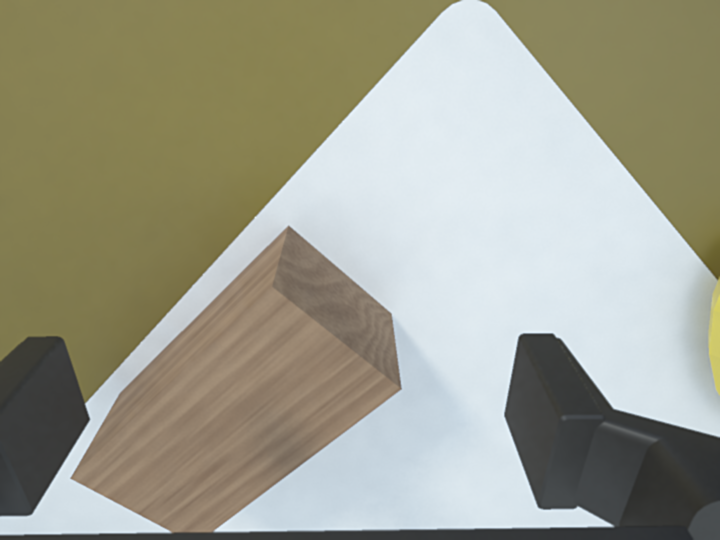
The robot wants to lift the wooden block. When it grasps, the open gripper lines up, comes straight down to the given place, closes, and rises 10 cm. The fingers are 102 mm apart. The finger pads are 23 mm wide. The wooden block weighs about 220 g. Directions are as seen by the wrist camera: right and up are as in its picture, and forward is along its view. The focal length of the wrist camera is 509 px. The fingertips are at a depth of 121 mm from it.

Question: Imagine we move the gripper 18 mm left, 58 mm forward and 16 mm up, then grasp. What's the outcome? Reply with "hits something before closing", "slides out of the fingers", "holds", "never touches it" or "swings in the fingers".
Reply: slides out of the fingers

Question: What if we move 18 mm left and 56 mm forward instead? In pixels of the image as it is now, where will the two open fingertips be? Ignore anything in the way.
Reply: [115, 345] and [411, 343]

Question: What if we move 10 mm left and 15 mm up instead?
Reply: [36, 316] and [468, 314]
